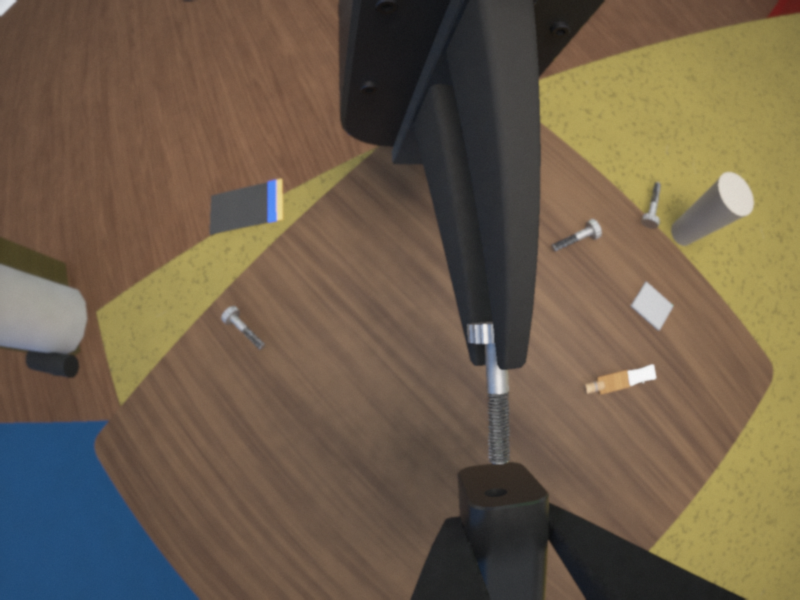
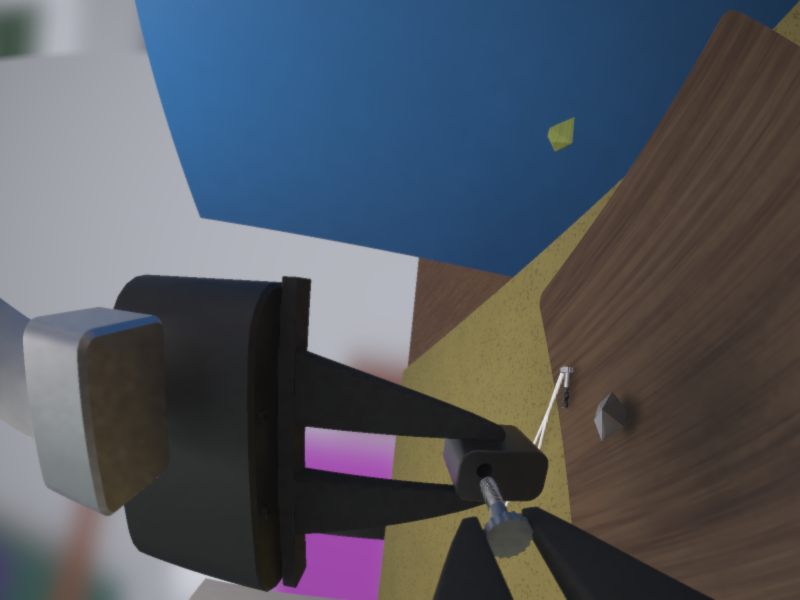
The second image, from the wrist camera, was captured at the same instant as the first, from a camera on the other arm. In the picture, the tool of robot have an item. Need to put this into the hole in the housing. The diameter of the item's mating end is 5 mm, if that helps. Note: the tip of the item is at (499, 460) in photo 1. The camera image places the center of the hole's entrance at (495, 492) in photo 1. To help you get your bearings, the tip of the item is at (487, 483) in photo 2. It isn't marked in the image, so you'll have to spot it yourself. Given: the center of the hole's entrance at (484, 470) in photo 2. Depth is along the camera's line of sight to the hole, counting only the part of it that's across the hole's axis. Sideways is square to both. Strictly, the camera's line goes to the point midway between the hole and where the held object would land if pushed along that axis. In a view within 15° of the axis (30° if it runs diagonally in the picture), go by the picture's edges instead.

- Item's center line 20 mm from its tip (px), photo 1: (497, 374)
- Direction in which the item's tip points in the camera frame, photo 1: [0.06, 1.00, -0.02]
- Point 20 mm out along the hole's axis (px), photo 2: (500, 498)
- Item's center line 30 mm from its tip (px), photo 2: (507, 536)
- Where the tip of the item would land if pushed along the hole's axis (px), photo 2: (481, 473)
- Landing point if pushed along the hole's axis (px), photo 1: (500, 493)
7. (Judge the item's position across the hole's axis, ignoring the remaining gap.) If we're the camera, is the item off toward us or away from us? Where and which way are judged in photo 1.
toward us
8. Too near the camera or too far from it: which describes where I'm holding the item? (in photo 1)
Too near the camera.
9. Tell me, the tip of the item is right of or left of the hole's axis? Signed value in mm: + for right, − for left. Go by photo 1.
1.0
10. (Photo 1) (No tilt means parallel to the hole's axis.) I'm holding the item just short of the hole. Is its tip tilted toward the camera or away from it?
Away from the camera.
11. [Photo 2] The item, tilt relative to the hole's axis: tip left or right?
Right
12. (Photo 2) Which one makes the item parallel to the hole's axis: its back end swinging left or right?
Right
